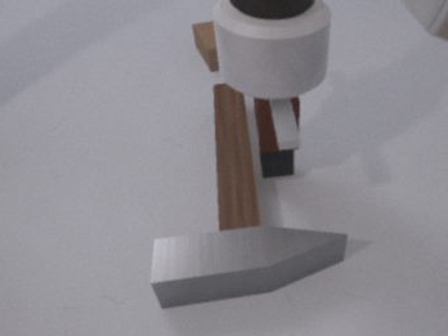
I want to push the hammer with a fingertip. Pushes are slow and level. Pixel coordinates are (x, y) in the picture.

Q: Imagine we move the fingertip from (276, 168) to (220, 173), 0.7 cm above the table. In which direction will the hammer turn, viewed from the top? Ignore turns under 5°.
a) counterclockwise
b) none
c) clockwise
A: a
